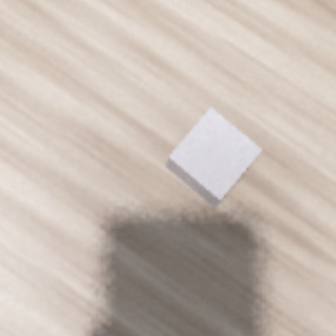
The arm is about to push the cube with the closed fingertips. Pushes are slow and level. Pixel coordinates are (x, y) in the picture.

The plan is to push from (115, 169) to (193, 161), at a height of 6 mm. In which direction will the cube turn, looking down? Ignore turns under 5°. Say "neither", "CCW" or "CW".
neither

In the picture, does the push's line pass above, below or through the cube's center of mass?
Through it

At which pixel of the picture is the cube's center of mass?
(212, 158)

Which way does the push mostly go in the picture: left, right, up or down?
right
